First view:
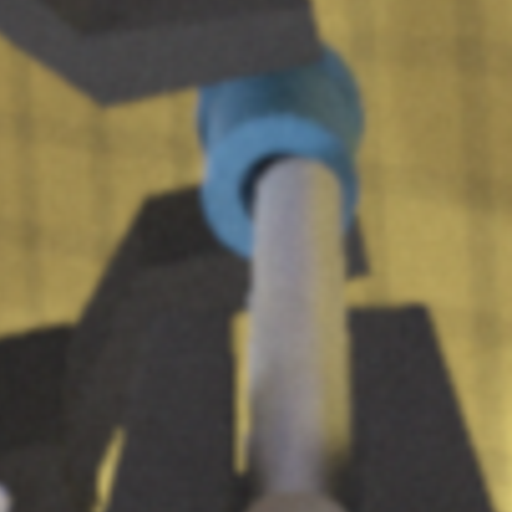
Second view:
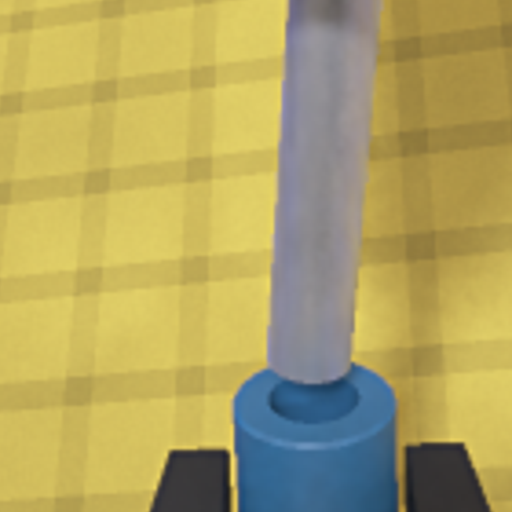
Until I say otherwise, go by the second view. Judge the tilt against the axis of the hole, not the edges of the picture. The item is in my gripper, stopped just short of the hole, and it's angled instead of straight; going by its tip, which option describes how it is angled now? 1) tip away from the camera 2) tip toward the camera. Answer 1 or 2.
1
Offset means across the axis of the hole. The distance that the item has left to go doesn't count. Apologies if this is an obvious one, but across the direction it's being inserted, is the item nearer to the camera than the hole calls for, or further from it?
further
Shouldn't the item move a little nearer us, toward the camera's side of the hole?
Yes
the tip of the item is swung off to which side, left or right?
left
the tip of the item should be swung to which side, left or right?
right
